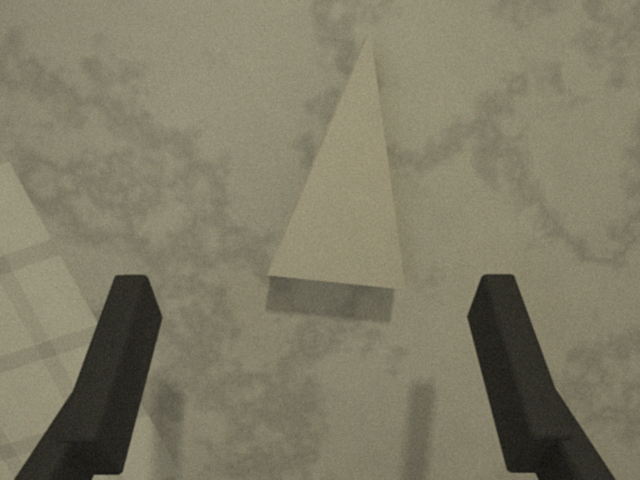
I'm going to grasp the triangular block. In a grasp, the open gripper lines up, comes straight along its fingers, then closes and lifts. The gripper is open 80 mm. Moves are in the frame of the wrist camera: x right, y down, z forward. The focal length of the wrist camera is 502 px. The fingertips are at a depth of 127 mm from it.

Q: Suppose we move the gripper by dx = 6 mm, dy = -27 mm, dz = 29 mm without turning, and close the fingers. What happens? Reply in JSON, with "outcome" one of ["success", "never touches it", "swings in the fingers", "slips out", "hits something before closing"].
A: {"outcome": "success"}

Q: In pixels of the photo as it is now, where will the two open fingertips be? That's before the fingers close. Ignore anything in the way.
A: (206, 200) and (464, 200)
